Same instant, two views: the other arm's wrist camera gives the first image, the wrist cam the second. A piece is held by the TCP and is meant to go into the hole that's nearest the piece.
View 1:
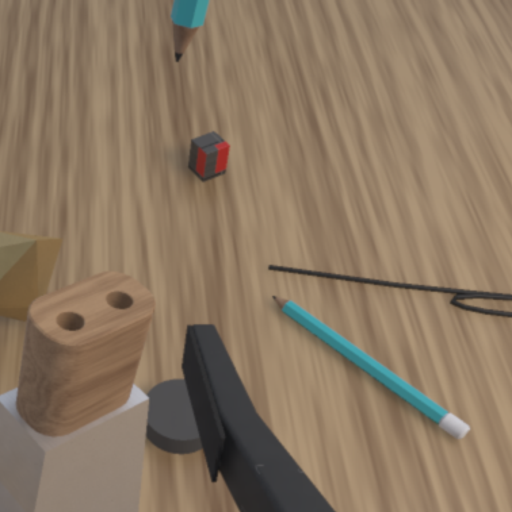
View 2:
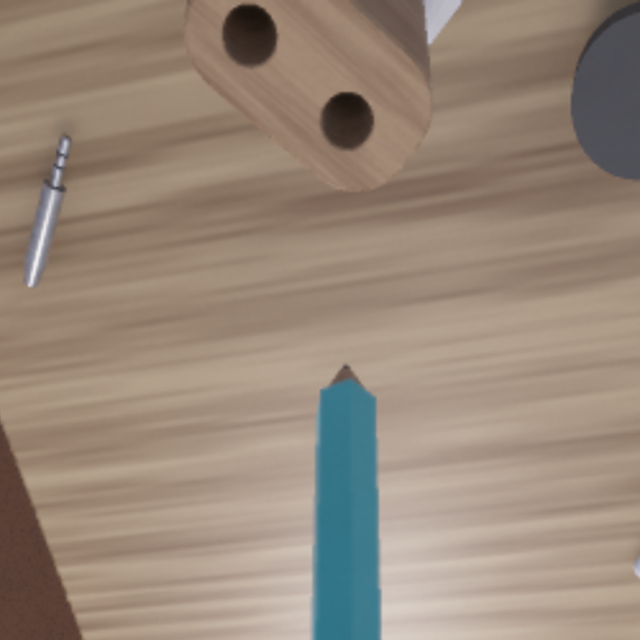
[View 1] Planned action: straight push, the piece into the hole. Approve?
Yes. It's lined up and straight, so push it straight in.
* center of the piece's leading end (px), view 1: [177, 61]
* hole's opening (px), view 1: [119, 299]
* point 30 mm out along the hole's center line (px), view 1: [137, 225]
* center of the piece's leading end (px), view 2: [345, 367]
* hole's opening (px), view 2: [347, 121]
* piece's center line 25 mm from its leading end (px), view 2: [345, 470]
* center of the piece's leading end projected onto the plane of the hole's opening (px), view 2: [345, 121]
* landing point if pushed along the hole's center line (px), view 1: [119, 299]
